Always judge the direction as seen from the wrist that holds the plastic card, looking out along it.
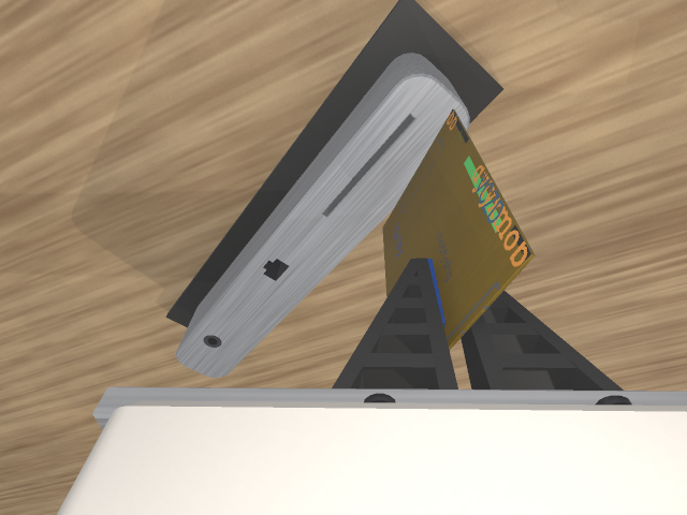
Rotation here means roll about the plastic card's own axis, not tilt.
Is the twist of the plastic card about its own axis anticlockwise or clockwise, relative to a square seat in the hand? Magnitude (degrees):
Clockwise, 26°
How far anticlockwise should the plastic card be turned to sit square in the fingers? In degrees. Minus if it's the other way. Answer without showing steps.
26
